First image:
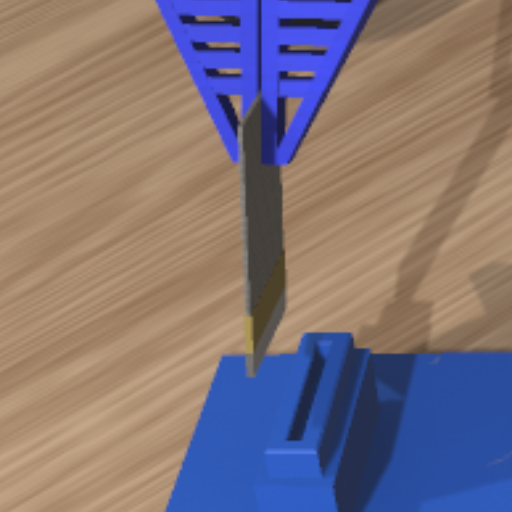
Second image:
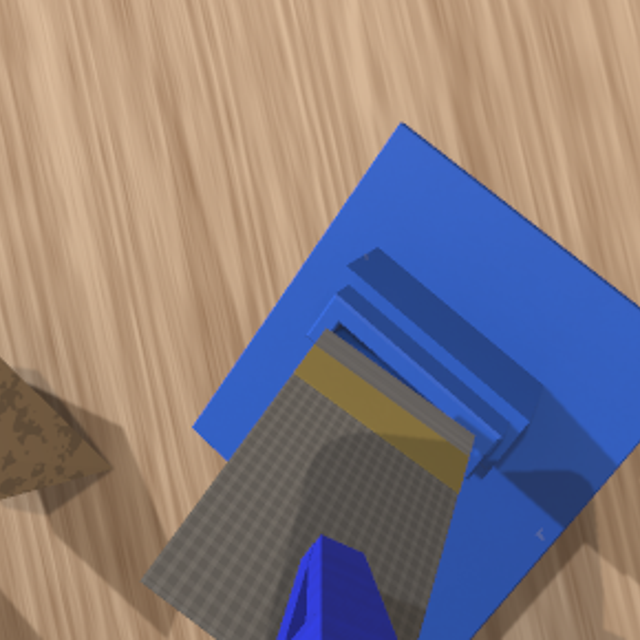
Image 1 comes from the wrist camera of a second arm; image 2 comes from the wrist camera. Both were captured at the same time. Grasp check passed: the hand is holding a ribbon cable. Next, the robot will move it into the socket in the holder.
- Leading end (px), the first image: (267, 341)
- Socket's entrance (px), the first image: (309, 389)
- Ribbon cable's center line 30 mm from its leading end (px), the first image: (260, 152)
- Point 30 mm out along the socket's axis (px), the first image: (278, 222)
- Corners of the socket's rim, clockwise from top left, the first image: (317, 342), (330, 342), (301, 438), (287, 438)
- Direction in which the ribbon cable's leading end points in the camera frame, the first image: [0.05, 0.83, 0.55]
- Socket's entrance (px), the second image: (399, 385)
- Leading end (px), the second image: (397, 384)
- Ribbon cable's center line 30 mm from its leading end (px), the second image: (303, 580)
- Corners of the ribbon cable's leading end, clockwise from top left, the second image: (326, 327), (475, 435), (470, 441), (321, 334)
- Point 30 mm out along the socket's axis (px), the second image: (294, 505)
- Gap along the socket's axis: 9 mm
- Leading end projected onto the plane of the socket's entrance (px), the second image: (421, 358)
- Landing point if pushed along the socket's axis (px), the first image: (276, 388)
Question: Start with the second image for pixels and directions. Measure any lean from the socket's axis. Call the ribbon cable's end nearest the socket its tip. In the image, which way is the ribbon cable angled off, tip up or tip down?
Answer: Tip up
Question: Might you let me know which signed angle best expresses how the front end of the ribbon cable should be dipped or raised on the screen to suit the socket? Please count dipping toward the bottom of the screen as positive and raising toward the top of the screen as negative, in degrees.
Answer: +10°
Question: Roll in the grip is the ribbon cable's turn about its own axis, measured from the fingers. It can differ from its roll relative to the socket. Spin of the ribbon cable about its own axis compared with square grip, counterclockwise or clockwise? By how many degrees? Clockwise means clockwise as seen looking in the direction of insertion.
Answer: 0°
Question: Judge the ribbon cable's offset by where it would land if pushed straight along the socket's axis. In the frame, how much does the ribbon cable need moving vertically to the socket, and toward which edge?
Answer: 4 mm, toward the bottom edge
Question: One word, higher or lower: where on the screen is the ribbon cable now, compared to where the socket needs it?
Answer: higher
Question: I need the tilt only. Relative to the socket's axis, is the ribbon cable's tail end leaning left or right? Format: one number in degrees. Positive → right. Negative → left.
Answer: 4
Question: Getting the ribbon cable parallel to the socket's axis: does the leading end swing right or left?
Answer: Right
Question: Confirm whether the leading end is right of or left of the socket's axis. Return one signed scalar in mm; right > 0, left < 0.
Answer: 3
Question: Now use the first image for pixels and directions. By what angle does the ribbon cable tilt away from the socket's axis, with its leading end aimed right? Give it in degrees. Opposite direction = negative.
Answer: -8
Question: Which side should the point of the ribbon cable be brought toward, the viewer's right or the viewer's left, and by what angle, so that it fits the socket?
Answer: The viewer's right, 8°
